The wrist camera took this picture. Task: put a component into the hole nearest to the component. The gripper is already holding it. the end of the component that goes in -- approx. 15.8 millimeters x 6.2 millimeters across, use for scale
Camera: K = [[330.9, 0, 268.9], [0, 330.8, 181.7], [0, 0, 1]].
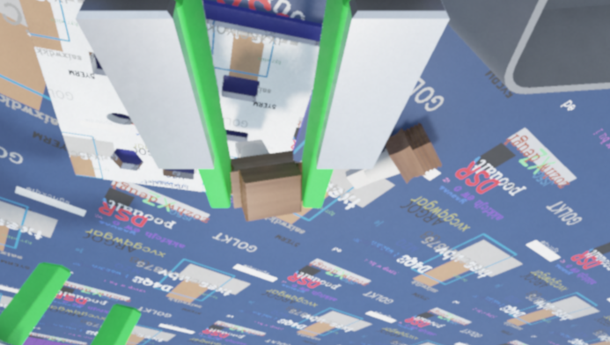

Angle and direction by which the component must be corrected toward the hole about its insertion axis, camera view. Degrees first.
11° clockwise
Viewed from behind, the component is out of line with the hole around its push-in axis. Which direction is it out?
Counterclockwise
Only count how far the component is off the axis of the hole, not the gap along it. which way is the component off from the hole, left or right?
right
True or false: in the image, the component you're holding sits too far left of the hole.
False
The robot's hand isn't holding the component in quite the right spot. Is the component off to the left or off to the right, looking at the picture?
It's off to the right.
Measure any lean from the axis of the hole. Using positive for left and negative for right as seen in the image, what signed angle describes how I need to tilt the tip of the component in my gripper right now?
-12°
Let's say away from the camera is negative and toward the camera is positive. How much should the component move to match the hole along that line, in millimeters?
-5.4 mm
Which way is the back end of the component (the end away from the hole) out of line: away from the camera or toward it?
Toward it
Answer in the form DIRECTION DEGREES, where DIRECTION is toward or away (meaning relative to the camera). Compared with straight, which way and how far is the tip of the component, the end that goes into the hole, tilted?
away 18
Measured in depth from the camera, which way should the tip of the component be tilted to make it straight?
Toward the camera
